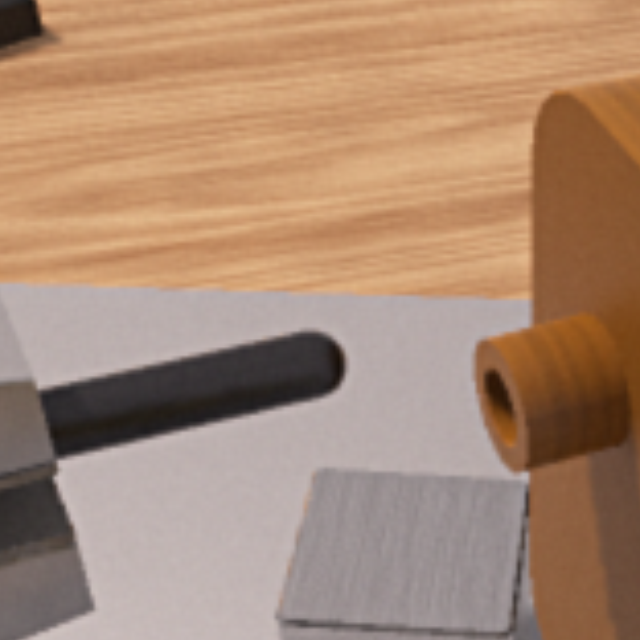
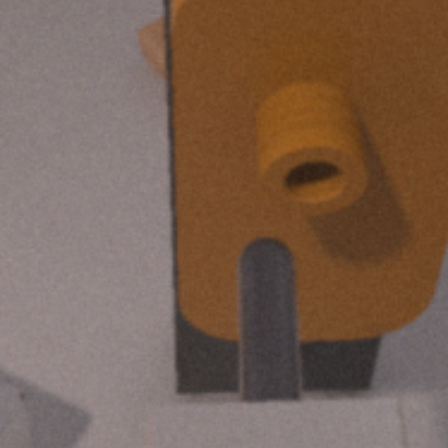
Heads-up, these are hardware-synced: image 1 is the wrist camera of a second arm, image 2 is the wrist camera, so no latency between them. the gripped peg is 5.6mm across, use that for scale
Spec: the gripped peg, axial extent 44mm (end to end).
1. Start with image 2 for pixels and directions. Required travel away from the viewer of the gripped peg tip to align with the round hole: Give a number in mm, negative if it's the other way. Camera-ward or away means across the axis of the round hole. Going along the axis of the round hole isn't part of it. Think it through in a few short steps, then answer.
Image 2: tip at (265, 242), round hole at (314, 182)
Image 1: tip at (344, 357), round hole at (500, 407)
Let g be the gap along the axis, d the offset away from image 2's camera, and s the offset to the right in image 2
s ≈ -5.5 mm
In image 2 it looks 5.4 mm out along the axis: 0.77 g + 0.64 d + 0.02 s = 5.4
In image 1 it looks -7.1 mm across the axis (down is positive): 0.82 d + 0.57 s = -7.1
Solving: g = 11.2 mm, d = -4.8 mm
So: 4.8

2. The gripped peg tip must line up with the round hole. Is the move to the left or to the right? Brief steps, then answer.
Tip at (265, 242), round hole at (314, 182)
Gap along the axis ≈ 11.1 mm
Pushed straight in, it lands at (259, 157)
Its miss has a component of 52.7 px to the left
Scale that way ≈ 9.53 px/mm
Offset = 52.7 / 9.53 = 5.5 mm
So: Right

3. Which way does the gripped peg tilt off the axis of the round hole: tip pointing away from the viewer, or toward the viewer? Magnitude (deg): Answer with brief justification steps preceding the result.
If it were straight, the gripped peg would be seen about 53° from end-on
It's seen about 52° from end-on
Its tail end leans 53 - 52 = 1° toward the viewer, so its tip points away from the viewer
So: Away, 1°

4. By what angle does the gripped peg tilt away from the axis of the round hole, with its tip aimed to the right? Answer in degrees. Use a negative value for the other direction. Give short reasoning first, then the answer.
Tip at (265, 242)
10 mm back along its center line: (268, 328)
If it were straight, that would be at (270, 328)
The difference has a component of 1.9 px to the left
At about 10.75 px/mm, that's 1.9 / 10.75 = 0.2 mm
Its tail end leans asin(0.2 / 10) = 1° that way, so its tip points to the right
So: 1
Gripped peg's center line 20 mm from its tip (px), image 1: (96, 414)
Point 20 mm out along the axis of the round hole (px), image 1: (266, 469)
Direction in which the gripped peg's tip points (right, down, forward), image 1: [0.91, -0.27, 0.32]
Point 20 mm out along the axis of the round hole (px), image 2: (330, 341)
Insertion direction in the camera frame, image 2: [0.02, -0.79, 0.61]
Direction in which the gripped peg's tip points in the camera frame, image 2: [0.04, -0.79, 0.61]
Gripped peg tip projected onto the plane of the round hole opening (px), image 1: (471, 326)

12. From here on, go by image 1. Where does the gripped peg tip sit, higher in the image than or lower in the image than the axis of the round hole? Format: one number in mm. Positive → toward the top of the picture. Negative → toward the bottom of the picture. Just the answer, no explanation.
7.0
